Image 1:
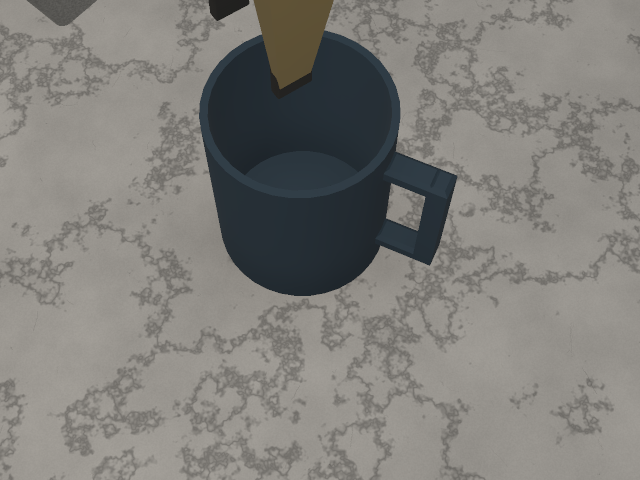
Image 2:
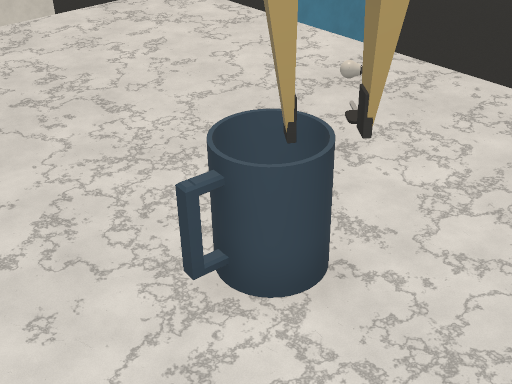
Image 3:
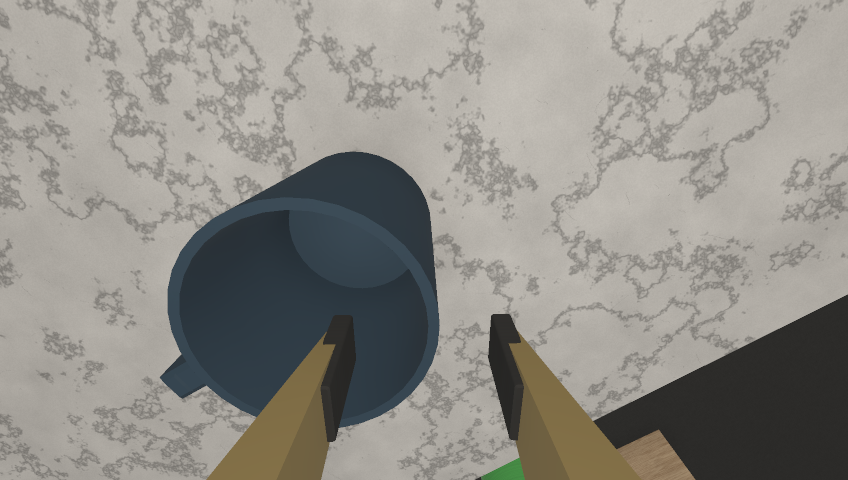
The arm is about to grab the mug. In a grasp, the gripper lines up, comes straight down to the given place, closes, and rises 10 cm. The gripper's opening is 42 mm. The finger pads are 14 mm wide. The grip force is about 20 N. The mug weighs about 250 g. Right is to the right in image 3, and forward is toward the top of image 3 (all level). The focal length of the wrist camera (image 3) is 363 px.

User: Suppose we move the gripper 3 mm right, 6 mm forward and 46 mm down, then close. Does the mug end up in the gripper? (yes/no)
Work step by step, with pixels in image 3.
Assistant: Open fingertips: (378, 261) and (476, 260)
Their height above the table: 54 mm
Way in: clear.
The fingers overlap it by 46 mm from their tips.
Width at the pads: 4 mm
Once gripped, the pads press on it about 10° from head-on.
Weight: about 250 g
Center of mass: (332, 261), 44 mm horizontally from the middle of where it's gripped
The pads can hold that.
Answer: yes
